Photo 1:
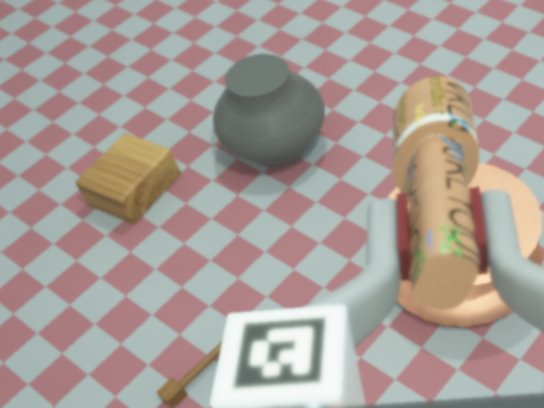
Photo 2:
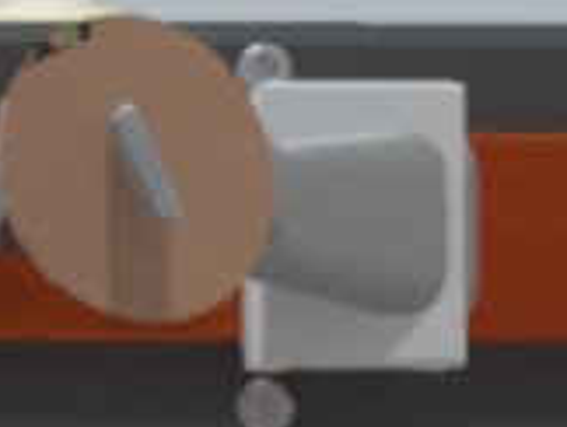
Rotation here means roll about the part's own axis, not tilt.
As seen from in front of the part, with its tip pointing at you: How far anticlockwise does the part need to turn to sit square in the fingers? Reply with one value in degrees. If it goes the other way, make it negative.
-25.4

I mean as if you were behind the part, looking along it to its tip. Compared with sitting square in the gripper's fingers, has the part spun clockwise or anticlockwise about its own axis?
Clockwise
